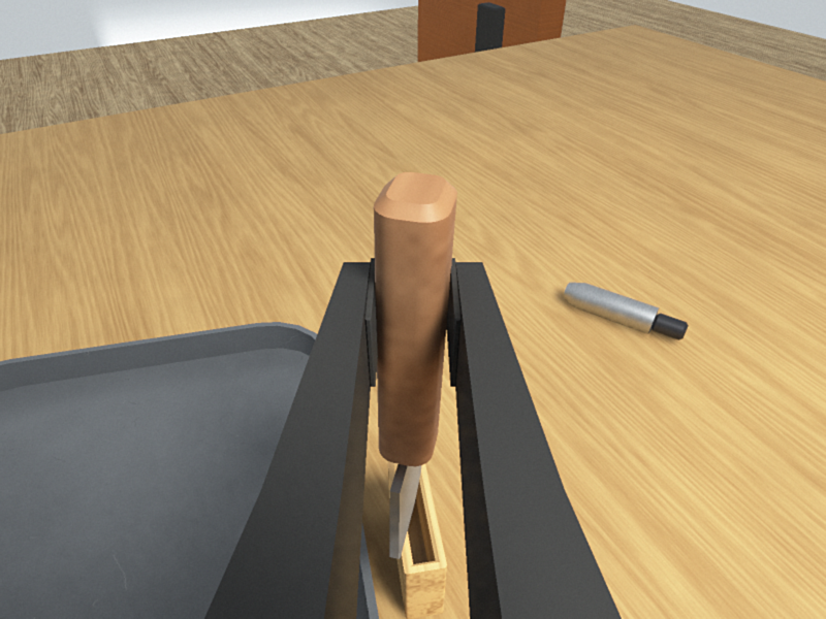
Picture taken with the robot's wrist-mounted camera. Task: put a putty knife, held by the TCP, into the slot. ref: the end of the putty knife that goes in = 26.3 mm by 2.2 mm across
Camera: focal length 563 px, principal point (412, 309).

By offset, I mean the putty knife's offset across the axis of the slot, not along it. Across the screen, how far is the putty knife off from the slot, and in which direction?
2.5 mm to the left
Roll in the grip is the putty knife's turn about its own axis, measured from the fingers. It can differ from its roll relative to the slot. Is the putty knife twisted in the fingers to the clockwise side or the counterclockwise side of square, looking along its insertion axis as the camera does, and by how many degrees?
the clockwise side, 12.8 degrees
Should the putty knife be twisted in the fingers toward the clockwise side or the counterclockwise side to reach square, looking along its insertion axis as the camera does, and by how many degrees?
the counterclockwise side, 12.8 degrees
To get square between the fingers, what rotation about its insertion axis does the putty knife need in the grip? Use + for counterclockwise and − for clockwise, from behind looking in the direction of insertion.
12.8°
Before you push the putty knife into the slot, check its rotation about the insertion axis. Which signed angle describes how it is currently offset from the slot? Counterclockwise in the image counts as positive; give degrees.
-22.2°
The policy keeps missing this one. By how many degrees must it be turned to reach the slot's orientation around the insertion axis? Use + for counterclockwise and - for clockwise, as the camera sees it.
22.2°
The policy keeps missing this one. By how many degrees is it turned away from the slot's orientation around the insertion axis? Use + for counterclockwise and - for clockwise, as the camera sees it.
-22.2°
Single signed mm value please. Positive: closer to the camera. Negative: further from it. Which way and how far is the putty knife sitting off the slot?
7.5
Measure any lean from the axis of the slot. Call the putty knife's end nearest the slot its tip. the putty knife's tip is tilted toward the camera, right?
yes
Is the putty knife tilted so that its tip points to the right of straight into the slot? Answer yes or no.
no
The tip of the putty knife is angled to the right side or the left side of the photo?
It is angled to the left side.
